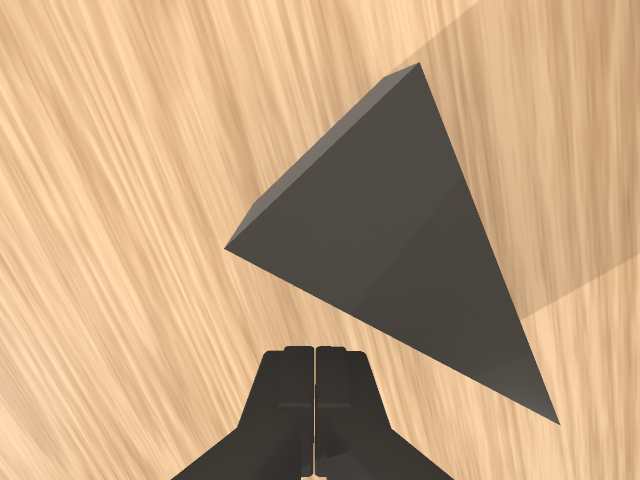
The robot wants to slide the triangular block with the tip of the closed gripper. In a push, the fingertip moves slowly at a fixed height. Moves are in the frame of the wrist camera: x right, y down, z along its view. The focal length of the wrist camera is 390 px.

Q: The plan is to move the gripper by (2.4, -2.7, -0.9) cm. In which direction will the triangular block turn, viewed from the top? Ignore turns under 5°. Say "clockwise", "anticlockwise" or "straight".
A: anticlockwise

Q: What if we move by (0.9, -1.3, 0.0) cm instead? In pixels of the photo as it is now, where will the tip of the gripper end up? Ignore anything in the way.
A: (355, 323)
